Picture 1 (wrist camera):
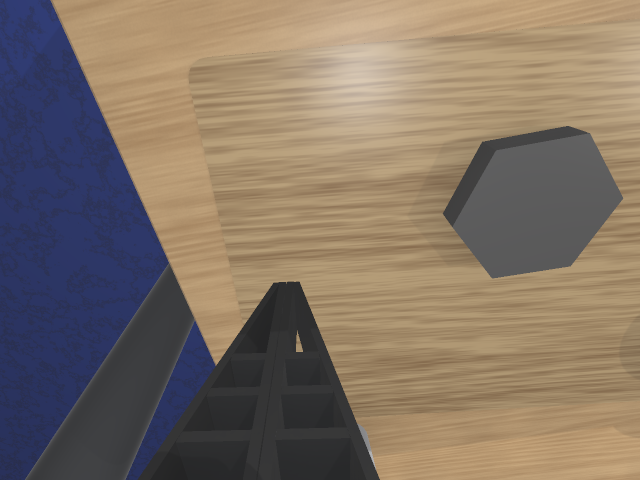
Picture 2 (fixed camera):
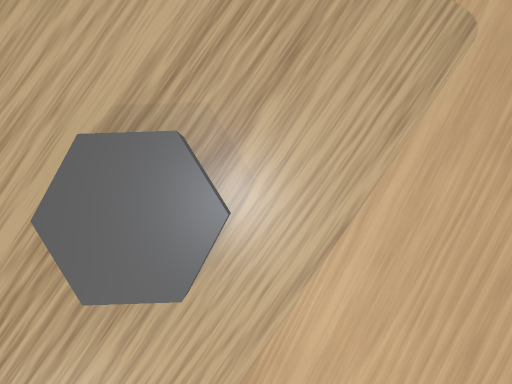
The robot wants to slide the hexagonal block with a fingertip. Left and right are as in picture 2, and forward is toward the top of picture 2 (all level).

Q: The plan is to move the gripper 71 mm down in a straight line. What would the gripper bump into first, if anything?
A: Nothing
